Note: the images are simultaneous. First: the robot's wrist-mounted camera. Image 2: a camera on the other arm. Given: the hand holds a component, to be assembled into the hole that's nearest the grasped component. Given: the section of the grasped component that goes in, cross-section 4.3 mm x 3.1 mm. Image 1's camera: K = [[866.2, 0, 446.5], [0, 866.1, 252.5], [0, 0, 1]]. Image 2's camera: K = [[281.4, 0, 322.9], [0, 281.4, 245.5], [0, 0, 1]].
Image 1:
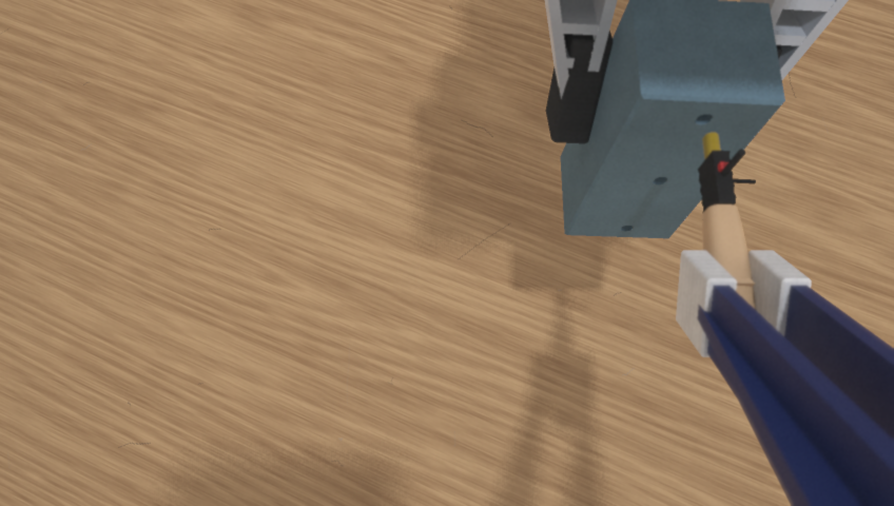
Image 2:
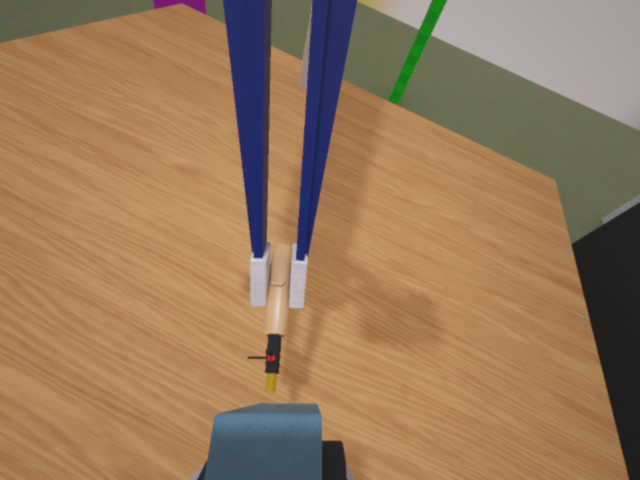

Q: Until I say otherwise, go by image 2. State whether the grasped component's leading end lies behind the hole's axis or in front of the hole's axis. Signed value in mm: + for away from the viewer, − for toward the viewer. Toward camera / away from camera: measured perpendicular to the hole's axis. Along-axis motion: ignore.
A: -2.2
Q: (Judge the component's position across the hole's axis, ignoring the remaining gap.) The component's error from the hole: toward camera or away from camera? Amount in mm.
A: Toward camera, 2.2 mm.
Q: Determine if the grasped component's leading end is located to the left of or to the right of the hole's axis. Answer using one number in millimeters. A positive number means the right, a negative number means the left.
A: -0.3
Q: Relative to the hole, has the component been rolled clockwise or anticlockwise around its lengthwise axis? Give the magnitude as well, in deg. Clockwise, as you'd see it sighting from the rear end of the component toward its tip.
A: 0.2° clockwise
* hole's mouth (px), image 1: (703, 119)
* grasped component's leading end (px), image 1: (710, 136)
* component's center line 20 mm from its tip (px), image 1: (720, 218)
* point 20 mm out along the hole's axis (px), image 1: (713, 198)
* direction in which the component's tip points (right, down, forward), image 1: [0.00, -0.93, 0.37]
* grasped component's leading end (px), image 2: (270, 392)
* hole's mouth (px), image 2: (269, 411)
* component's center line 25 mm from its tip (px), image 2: (276, 317)
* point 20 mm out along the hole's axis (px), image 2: (275, 348)
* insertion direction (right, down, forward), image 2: [-0.01, 0.89, -0.46]
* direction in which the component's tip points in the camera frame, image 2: [-0.01, 0.89, -0.46]
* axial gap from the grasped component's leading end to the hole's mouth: 5.7 mm
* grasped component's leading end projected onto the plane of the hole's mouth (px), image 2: (268, 412)
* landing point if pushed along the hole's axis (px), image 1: (707, 114)
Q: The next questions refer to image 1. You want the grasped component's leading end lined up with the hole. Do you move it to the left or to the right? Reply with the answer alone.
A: left
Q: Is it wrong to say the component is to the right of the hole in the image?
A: No
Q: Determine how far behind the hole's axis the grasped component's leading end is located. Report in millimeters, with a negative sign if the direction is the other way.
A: -2.0
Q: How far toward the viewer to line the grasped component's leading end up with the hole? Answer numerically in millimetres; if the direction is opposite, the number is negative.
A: -2.0
